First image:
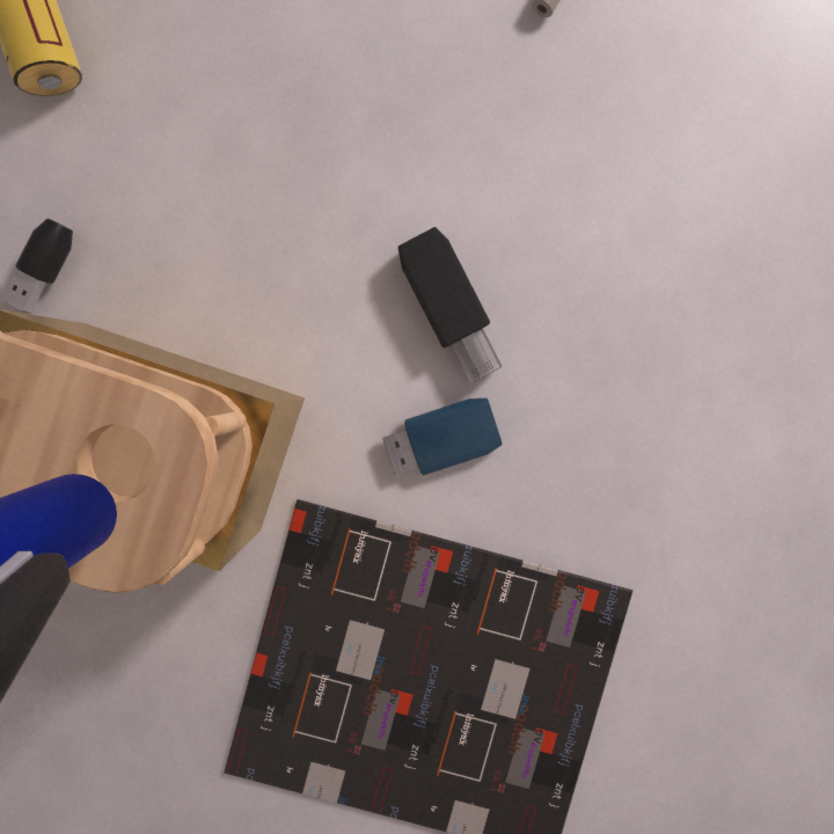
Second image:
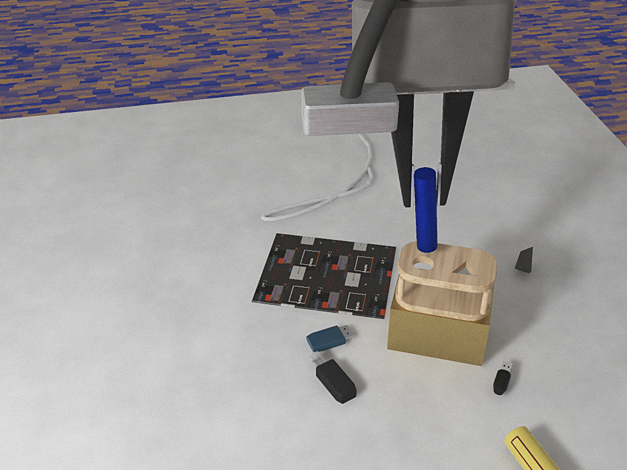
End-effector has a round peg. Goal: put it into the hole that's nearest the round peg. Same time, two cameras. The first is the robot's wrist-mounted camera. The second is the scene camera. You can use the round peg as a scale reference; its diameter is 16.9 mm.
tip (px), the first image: (74, 514)
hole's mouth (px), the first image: (116, 463)
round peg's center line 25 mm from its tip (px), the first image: (13, 546)
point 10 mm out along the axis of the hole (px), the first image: (93, 469)
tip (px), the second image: (427, 246)
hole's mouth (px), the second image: (423, 263)
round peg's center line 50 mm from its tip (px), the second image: (425, 197)
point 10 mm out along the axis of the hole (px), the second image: (424, 253)
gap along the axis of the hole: 10.3 mm
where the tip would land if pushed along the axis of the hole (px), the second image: (426, 255)
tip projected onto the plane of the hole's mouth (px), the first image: (98, 504)
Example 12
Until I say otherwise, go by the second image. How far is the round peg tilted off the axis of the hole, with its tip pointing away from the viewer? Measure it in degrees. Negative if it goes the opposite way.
1.3
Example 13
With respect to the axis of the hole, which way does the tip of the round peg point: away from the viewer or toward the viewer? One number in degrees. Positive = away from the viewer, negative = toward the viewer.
1.3
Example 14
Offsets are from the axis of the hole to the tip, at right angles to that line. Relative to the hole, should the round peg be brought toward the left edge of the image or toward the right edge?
It should be brought toward the left edge.
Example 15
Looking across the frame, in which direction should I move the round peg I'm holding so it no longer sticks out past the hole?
To the left.
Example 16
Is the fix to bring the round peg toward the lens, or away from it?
Toward the lens, 10.0 mm.
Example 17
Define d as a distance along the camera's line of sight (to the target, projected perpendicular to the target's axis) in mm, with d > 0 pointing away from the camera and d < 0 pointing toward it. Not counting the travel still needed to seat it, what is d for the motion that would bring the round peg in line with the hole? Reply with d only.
-10.0
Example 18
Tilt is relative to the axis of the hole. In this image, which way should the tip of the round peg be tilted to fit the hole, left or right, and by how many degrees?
Left, 6.2 degrees
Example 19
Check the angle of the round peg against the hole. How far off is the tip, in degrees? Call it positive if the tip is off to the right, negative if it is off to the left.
+6.2°
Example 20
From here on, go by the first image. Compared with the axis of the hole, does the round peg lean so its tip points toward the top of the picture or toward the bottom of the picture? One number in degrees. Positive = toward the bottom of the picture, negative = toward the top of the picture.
-2.4
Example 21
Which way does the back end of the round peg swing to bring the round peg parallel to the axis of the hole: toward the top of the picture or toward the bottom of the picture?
up
